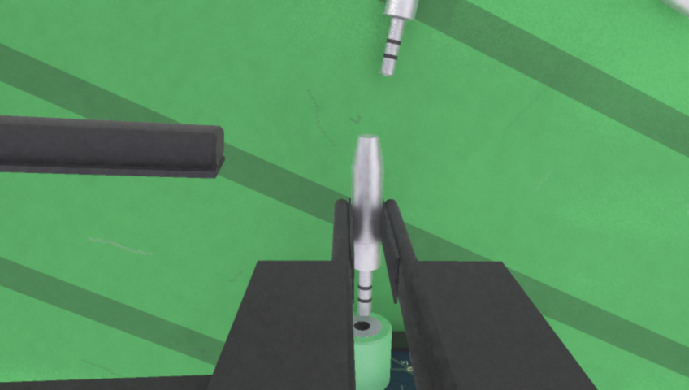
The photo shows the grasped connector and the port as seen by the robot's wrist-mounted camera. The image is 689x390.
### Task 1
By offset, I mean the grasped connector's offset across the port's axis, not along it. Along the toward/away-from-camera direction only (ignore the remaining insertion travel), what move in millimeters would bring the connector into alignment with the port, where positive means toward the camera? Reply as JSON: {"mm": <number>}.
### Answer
{"mm": 2.7}
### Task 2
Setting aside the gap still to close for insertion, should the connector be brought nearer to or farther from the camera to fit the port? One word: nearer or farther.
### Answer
nearer
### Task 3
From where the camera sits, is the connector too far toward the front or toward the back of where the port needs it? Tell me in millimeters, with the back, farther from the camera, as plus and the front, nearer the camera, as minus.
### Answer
+2.7 mm
